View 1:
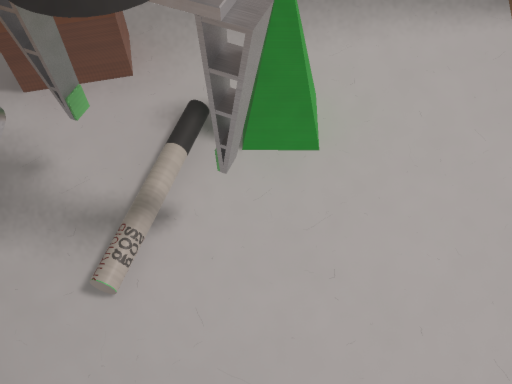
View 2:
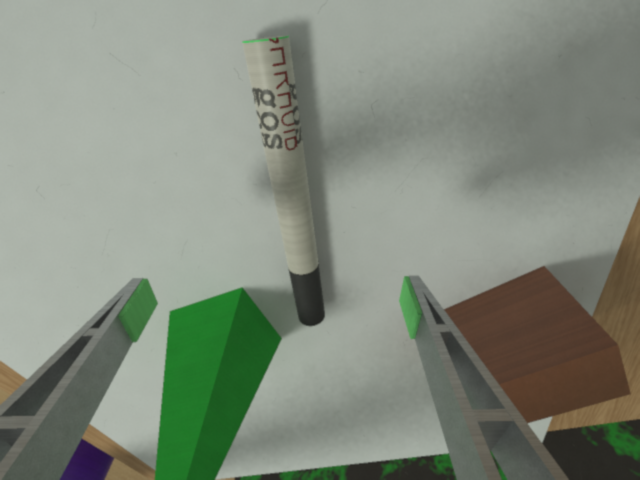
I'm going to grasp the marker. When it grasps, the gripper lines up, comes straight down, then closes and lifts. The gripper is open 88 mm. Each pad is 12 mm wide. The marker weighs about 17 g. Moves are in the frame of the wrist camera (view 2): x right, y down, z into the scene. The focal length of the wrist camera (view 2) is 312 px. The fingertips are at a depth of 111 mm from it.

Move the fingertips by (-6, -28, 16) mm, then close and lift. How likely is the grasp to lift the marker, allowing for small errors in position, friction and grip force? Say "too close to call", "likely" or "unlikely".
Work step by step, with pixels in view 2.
Open fingertips: (160, 216) and (376, 214)
Their height above the table: 25 mm
Way in: clear.
Between the pads: nothing. They close 8 mm short of it.
Answer: unlikely

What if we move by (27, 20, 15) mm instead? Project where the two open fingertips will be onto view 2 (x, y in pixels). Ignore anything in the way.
(241, 334) and (457, 332)

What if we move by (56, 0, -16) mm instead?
(309, 299) and (596, 296)

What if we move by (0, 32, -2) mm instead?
(149, 384) and (402, 380)

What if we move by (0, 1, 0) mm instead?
(153, 294) and (401, 292)

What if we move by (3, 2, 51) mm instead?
(212, 278) and (382, 276)
